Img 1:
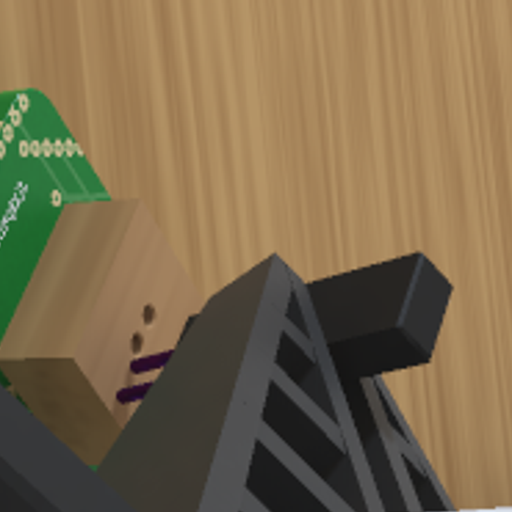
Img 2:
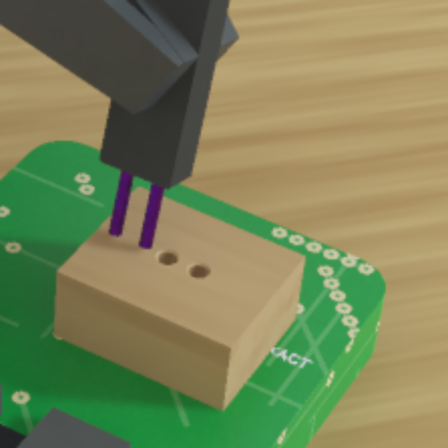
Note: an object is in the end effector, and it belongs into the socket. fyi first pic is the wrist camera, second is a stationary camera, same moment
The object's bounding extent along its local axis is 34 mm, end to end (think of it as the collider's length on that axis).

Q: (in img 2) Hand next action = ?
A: Tilt the object's tail end 6 degrees to the left and 16 degrees toward the viewer, pivoting on its leading end. Shift the object 5.4 mm to the right and 2.4 mm toward the viewer. Then guide it straight in.
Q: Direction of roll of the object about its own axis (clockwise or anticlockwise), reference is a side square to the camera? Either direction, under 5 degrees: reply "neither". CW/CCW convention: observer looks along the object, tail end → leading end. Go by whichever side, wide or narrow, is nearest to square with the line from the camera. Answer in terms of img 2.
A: clockwise
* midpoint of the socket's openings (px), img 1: (143, 330)
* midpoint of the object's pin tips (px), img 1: (128, 381)
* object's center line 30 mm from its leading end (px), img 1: (384, 316)
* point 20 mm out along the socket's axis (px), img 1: (338, 324)
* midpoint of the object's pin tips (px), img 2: (130, 239)
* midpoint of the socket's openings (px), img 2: (183, 263)
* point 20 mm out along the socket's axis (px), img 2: (199, 102)
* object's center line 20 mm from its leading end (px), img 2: (169, 53)
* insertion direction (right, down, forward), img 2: [-0.11, 0.75, 0.65]
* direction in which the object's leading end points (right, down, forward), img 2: [-0.22, 0.88, 0.42]
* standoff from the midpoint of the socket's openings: 0.4 mm
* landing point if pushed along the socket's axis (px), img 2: (129, 242)
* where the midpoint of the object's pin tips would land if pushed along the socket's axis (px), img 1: (124, 381)
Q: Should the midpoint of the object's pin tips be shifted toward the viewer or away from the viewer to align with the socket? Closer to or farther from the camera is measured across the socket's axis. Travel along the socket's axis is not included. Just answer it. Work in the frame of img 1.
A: away
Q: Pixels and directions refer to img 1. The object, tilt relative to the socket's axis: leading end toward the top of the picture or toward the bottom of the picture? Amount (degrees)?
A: down, 10 degrees
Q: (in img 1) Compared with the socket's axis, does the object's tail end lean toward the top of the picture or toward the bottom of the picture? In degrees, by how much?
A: up, 10 degrees
